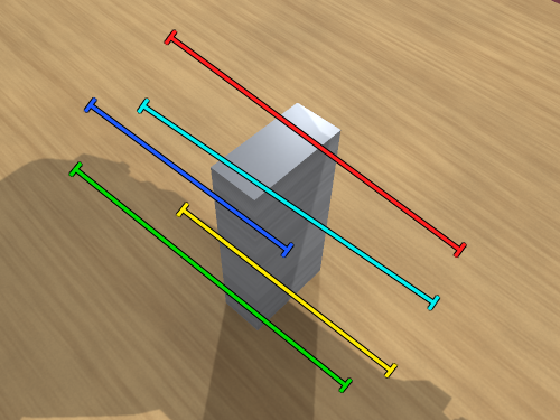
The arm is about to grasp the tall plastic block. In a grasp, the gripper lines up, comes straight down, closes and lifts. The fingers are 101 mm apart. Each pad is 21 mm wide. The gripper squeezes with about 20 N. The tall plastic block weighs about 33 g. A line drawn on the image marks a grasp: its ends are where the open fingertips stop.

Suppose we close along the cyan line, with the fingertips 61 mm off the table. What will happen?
It's held firmly, and lifts cleanly.
